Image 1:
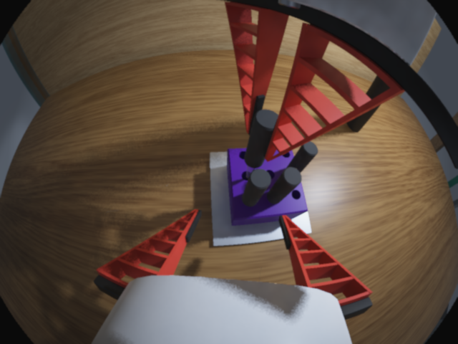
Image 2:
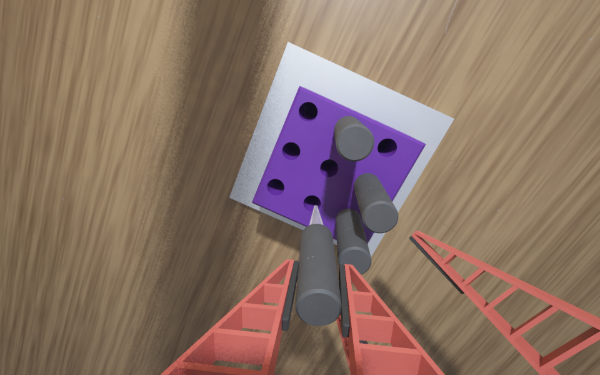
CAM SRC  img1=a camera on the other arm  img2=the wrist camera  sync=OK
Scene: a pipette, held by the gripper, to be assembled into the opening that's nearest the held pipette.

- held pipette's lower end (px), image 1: (247, 177)
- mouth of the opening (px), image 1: (246, 175)
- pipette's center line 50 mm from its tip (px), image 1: (256, 153)
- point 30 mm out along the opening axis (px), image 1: (251, 161)
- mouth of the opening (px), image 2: (312, 203)
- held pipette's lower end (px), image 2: (315, 206)
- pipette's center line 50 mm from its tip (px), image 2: (316, 248)
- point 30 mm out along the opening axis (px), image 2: (309, 222)
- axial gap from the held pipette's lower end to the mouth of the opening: 2.7 mm
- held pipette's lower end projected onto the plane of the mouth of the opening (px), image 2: (315, 205)
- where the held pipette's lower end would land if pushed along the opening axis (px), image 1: (246, 178)
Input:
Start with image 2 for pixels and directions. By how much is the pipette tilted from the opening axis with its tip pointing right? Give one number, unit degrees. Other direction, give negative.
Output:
-3
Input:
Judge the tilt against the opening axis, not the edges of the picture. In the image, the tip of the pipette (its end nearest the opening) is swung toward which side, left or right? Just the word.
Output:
left
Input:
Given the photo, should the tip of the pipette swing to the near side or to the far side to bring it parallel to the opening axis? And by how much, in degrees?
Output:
far side, 1°
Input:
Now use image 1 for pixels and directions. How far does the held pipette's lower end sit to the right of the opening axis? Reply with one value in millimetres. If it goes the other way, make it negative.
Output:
1.0
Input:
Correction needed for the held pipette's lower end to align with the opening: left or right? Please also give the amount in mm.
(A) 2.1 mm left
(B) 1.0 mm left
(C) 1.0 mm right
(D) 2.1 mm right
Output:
B
